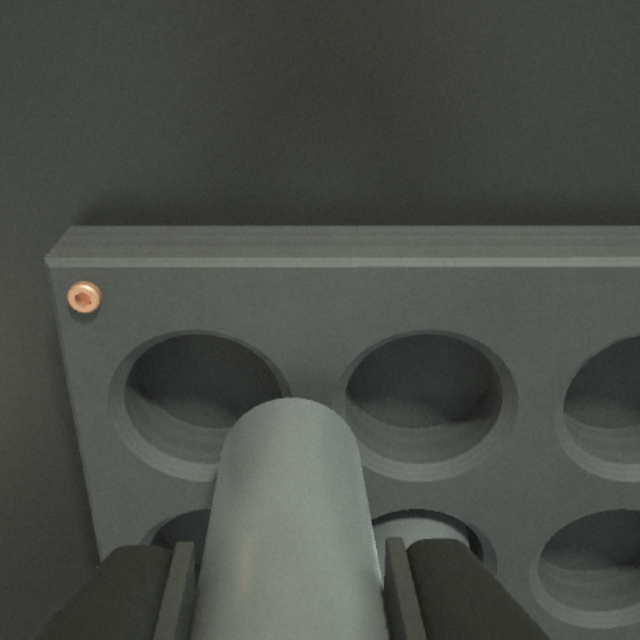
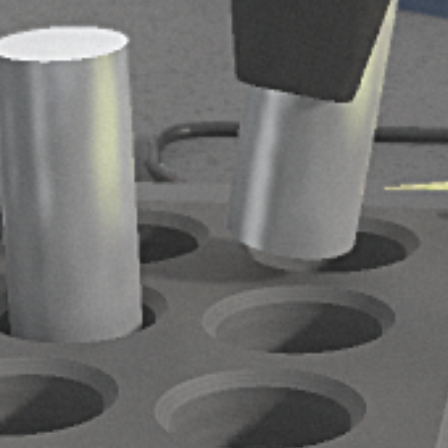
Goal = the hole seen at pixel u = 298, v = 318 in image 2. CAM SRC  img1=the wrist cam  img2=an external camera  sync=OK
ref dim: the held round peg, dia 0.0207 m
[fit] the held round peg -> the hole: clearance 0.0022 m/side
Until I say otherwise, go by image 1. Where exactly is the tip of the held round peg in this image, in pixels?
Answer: (290, 461)
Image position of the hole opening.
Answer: (424, 409)
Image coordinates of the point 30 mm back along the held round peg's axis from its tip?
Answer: (290, 604)
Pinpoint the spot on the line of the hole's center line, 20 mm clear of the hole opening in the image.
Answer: (441, 505)
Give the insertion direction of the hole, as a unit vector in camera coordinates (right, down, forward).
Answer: [0.00, -0.42, 0.91]
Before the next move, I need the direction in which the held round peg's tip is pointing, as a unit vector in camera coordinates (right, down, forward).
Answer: [-0.06, -0.24, 0.97]
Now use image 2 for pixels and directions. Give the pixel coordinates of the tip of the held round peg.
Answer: (289, 230)
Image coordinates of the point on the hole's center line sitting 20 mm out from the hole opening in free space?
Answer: (293, 192)
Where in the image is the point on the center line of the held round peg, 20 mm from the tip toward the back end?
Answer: (308, 115)
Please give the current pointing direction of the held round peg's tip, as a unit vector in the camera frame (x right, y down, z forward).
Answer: [-0.09, 0.93, 0.36]
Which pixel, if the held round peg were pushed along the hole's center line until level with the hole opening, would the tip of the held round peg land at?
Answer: (291, 271)
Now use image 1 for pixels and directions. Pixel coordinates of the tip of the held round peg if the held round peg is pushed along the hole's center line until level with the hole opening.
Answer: (292, 431)
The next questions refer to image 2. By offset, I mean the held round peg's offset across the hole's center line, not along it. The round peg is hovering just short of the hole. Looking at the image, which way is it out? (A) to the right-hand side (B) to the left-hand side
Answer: B
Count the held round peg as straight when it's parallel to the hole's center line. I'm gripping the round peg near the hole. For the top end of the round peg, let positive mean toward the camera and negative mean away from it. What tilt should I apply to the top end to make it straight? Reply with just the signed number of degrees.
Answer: -5
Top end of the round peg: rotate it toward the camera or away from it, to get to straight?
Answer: Away
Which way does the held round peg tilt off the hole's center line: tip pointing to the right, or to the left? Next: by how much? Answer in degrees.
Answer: Left, 10°
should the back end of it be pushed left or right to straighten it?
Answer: left
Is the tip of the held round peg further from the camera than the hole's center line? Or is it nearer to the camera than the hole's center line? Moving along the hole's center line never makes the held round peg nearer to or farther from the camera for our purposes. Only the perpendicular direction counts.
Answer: Further
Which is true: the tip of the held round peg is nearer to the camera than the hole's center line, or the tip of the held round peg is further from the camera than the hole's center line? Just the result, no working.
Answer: Further
